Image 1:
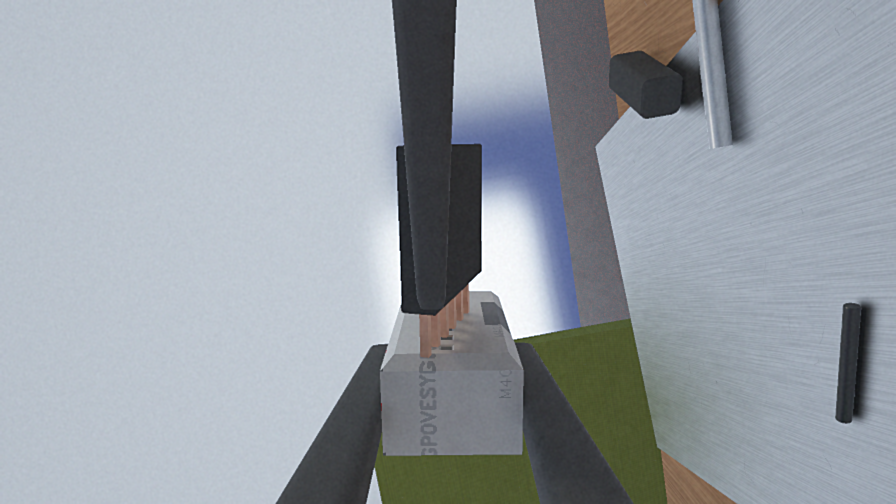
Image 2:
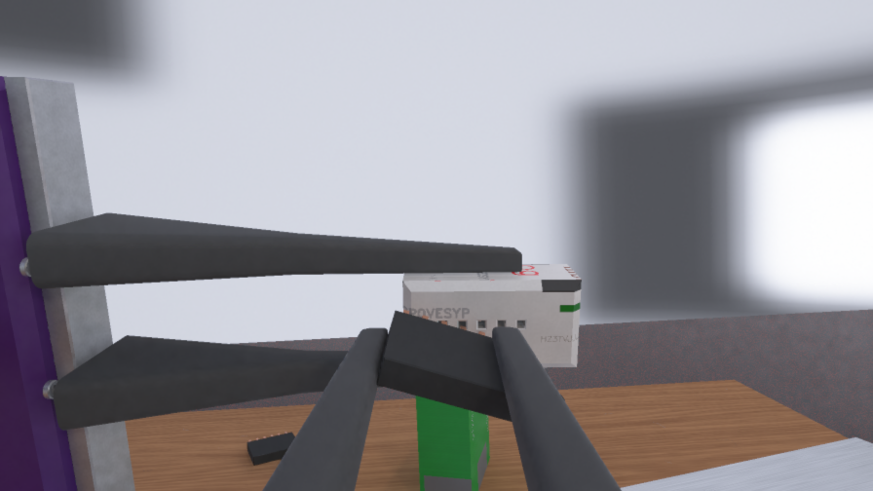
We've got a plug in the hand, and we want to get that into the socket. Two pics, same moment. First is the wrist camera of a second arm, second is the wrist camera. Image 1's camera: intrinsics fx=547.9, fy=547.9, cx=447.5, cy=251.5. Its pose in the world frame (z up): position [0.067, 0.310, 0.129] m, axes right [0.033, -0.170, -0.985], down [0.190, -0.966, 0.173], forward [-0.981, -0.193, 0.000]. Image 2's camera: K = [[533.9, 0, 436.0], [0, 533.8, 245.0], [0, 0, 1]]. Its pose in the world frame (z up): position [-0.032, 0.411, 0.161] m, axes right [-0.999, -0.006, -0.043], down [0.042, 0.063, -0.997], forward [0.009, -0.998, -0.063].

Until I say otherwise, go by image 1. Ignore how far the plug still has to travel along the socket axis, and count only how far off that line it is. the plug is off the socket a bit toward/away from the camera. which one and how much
toward, 4.9 mm
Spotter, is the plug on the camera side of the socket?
Yes
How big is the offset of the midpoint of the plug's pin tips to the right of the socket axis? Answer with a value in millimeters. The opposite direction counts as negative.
0.2
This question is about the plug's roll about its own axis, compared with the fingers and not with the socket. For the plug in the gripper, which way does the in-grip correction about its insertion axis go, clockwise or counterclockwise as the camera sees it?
counterclockwise
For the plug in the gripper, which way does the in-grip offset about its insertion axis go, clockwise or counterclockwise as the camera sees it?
clockwise
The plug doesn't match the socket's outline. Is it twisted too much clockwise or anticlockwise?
clockwise
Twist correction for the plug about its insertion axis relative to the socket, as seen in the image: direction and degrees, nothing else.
counterclockwise 17.1°
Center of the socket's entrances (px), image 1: x=446, y=324
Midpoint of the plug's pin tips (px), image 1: x=447, y=331
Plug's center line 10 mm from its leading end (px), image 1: x=447, y=281
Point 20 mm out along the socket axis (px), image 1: x=445, y=226
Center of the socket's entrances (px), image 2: x=472, y=325
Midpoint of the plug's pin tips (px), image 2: x=453, y=326
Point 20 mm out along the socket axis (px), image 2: x=478, y=357
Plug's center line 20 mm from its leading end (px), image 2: x=455, y=359
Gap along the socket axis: 0.2 mm
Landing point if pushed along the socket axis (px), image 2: x=453, y=326
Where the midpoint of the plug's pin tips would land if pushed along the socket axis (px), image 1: x=447, y=332
